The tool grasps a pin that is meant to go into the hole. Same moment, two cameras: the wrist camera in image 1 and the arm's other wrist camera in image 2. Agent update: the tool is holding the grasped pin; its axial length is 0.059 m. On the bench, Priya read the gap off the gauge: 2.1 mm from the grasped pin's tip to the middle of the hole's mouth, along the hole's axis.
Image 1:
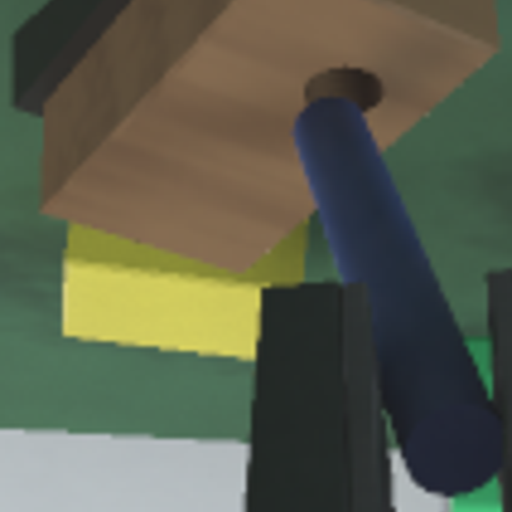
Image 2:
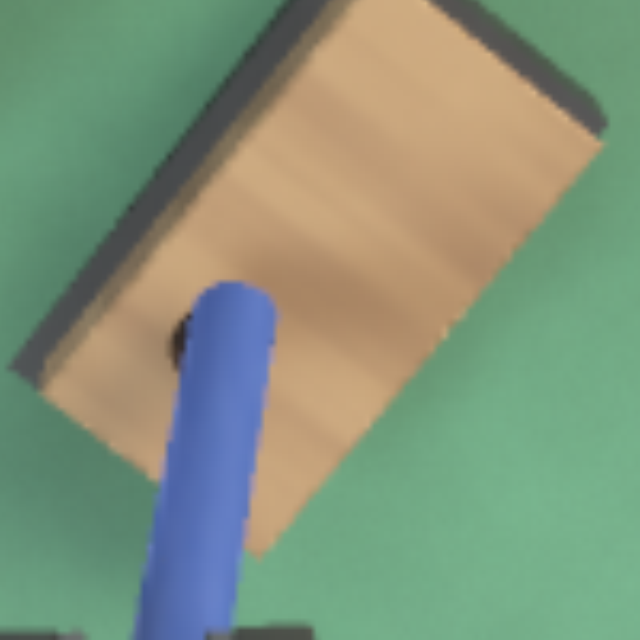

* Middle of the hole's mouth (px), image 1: [343, 92]
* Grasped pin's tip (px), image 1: [330, 132]
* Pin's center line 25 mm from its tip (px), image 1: [372, 239]
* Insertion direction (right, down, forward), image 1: [-0.08, -0.88, 0.46]
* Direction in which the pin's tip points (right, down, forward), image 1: [-0.22, -0.48, 0.85]
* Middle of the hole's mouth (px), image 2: [214, 347]
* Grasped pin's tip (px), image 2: [235, 313]
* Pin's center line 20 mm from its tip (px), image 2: [206, 483]
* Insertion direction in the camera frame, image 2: [-0.01, -0.24, 0.97]
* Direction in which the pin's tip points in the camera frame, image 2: [0.14, -0.71, 0.68]
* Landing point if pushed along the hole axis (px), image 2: [233, 309]
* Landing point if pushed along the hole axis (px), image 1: [329, 114]

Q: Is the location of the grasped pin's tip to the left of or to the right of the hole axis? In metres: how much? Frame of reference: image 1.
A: Left, 0.0015 m

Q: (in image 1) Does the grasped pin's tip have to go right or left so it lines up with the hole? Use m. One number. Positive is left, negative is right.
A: -0.0015

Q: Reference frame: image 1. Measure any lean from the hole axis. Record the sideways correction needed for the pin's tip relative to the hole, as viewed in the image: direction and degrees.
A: Right, 7.4°

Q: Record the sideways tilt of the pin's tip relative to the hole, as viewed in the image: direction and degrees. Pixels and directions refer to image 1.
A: Left, 7.4°

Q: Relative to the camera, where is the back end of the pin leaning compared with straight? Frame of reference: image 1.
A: Toward the camera

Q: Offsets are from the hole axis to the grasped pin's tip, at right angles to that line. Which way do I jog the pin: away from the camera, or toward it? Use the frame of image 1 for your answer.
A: toward

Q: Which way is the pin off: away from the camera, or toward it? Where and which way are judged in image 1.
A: away
